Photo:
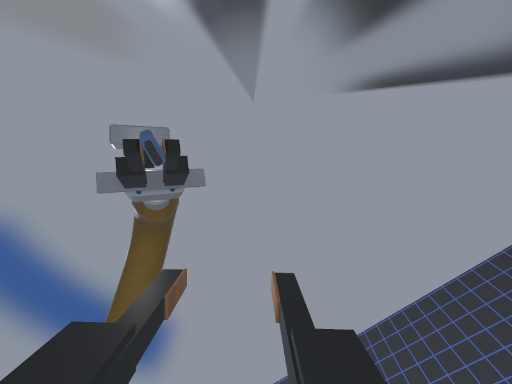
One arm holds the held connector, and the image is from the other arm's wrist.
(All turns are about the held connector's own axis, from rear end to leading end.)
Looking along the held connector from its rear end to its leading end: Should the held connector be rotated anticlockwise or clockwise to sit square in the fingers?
Anticlockwise
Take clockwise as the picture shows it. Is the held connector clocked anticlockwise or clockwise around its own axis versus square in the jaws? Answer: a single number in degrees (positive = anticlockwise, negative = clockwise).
25
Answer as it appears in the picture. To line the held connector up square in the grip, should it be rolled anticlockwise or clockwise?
Clockwise
